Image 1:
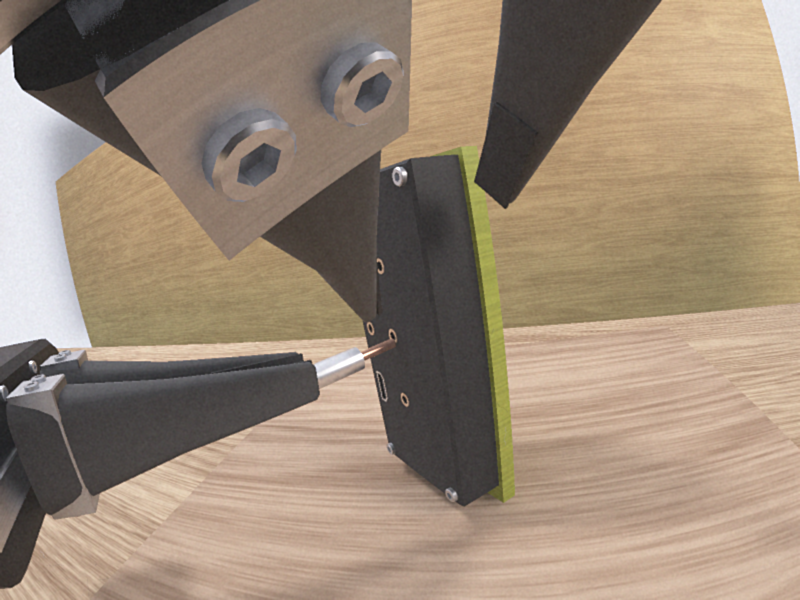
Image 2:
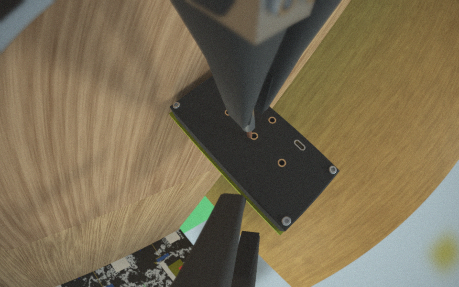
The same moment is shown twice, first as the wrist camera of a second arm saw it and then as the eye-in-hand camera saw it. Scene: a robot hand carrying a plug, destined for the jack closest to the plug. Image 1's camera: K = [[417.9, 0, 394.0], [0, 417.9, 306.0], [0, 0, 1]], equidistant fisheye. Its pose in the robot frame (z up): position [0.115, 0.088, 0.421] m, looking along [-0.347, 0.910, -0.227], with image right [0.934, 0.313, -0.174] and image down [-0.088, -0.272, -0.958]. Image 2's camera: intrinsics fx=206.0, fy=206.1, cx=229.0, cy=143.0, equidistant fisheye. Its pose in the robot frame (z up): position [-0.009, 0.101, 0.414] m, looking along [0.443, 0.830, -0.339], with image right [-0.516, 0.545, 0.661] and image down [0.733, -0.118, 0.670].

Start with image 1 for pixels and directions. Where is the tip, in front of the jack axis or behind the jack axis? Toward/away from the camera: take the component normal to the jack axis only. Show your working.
Image 1: tip at [394, 342], jack at [392, 336]
Image 2: tip at [249, 136], jack at [254, 136]
Let g be the gap along the axis, d the offset away from image 1's camera, and s the offset downward in image 1
s ≈ 2.7 mm
In image 1 it looks 0.4 mm out along the axis: 0.9 g + 0.43 d = 0.4
In image 2 it looks -0.5 mm out along the axis: 0.43 g + 0.84 d + 0.34 s = -0.5
Solving: g = 1.7 mm, d = -2.5 mm
=> in front
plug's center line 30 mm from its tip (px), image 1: [333, 369]
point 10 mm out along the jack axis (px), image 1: [372, 343]
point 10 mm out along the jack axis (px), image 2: [254, 130]
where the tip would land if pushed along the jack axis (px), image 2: [249, 137]
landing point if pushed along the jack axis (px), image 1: [397, 341]
